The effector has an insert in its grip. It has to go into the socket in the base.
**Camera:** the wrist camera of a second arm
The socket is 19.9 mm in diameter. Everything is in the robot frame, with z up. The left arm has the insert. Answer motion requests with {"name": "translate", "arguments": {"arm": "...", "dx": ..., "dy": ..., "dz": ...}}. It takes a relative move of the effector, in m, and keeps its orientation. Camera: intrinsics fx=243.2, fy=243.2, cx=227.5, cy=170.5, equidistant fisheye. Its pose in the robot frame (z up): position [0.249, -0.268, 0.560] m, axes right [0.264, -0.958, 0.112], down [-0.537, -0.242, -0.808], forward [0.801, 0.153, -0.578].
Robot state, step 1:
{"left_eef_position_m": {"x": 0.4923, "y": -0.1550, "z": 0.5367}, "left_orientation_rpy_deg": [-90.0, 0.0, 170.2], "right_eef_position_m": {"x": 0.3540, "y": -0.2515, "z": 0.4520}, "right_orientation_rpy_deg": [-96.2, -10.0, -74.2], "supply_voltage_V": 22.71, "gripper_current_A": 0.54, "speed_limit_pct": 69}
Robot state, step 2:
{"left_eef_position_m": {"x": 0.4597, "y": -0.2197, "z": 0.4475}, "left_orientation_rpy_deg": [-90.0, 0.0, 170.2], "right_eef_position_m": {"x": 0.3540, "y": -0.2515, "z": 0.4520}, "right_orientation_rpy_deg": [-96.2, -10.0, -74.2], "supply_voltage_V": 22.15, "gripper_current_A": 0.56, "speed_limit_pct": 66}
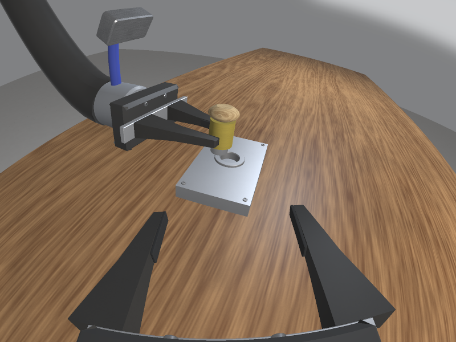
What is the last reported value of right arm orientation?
[-96.2, -10.0, -74.2]
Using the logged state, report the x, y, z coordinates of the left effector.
{"x": 0.4597, "y": -0.2197, "z": 0.4475}
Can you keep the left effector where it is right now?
{"name": "translate", "arguments": {"arm": "left", "dx": 0.0000, "dy": 0.0000, "dz": 0.0000}}
